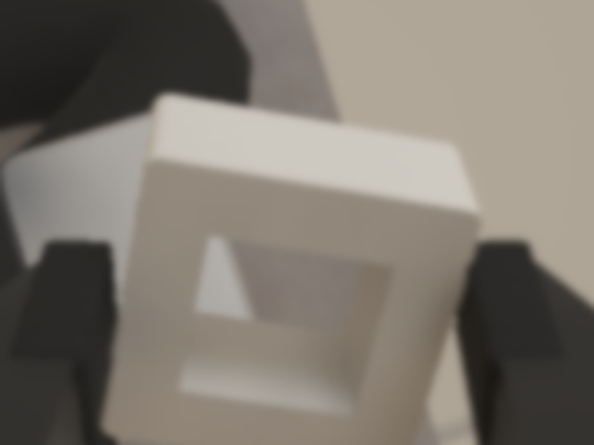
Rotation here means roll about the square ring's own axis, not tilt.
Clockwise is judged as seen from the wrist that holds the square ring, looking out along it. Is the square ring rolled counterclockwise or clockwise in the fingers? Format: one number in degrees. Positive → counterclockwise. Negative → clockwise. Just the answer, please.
-11

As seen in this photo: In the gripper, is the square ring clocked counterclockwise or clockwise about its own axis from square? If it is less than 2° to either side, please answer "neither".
clockwise

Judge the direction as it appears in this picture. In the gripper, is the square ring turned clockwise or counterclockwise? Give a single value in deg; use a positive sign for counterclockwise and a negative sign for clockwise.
-11
